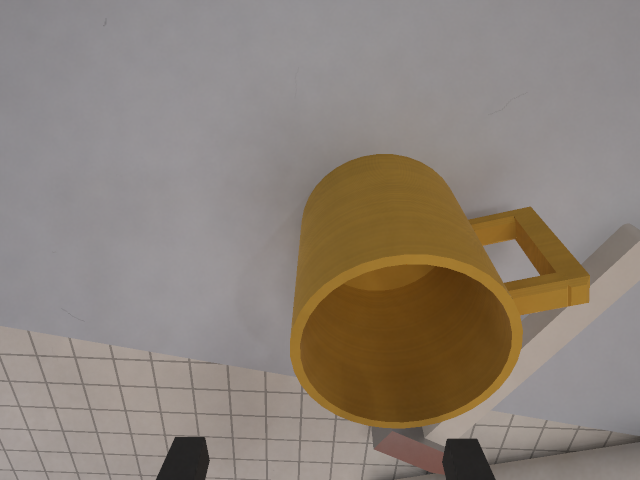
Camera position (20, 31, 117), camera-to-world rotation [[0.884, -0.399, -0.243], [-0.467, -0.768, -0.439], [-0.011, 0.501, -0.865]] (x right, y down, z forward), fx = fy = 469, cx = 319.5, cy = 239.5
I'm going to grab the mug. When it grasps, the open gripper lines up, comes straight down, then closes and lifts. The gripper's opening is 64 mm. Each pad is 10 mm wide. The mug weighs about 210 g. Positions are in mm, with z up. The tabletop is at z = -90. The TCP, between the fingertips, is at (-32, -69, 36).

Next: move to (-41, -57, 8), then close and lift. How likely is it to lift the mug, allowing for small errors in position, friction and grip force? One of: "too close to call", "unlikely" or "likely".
unlikely
